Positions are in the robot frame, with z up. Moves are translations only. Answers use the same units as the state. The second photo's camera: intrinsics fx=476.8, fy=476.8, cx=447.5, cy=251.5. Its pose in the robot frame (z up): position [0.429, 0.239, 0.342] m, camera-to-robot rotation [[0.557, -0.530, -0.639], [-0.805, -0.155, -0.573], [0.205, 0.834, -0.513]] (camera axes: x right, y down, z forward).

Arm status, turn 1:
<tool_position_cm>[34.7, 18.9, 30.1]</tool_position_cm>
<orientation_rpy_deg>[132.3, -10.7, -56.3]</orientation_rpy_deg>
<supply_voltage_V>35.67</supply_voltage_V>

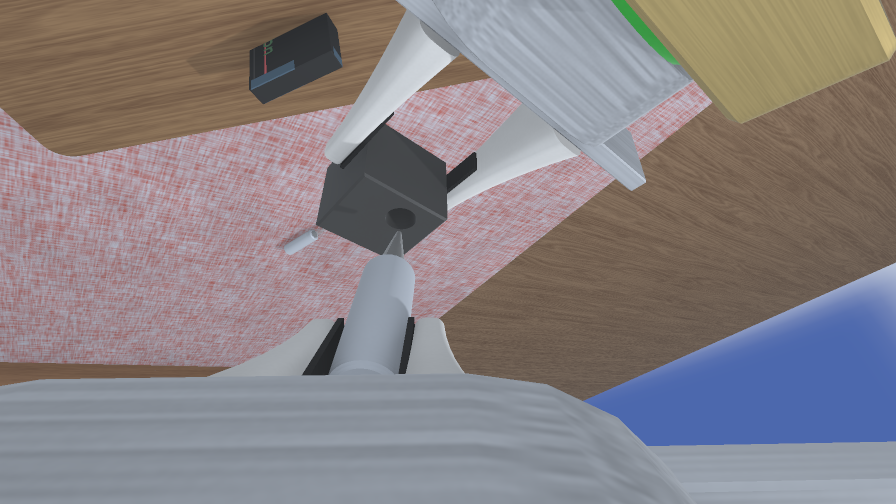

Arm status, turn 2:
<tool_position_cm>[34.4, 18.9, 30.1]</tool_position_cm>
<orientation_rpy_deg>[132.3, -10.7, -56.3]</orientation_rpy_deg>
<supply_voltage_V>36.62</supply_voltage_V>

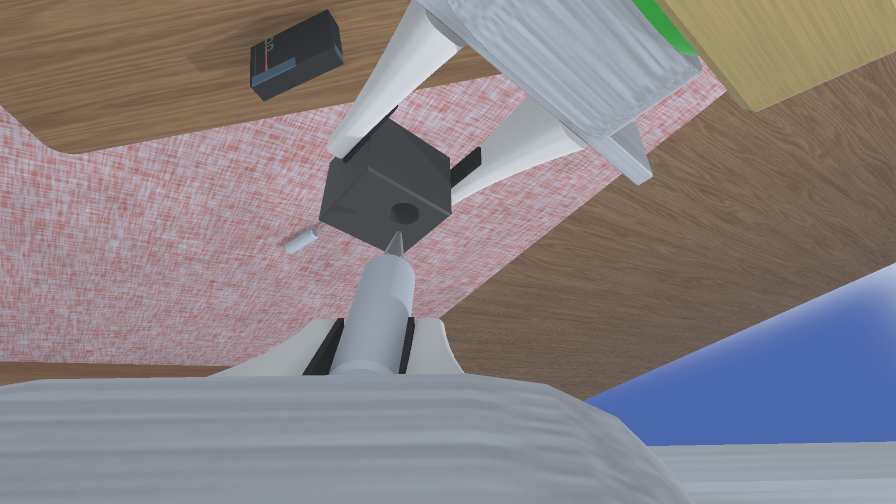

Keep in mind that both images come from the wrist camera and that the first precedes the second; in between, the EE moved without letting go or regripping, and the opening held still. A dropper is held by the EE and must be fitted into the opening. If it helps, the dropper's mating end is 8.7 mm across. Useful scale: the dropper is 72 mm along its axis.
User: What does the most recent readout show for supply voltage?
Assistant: 36.62 V
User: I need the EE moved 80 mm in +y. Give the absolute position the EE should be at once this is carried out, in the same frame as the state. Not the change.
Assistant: [34.4, 26.9, 30.1]
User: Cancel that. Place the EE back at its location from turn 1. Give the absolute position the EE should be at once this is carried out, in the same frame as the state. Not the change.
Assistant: [34.7, 18.9, 30.1]
